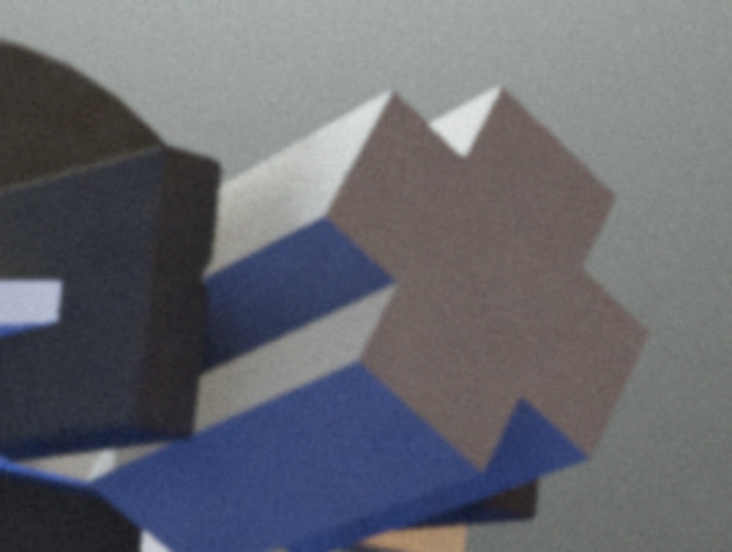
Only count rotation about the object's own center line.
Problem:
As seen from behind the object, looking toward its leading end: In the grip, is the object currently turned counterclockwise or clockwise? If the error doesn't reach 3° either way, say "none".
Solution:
counterclockwise

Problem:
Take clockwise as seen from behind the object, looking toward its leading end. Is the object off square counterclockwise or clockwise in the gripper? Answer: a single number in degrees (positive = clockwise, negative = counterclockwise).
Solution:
-30

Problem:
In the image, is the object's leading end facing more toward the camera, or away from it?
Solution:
toward
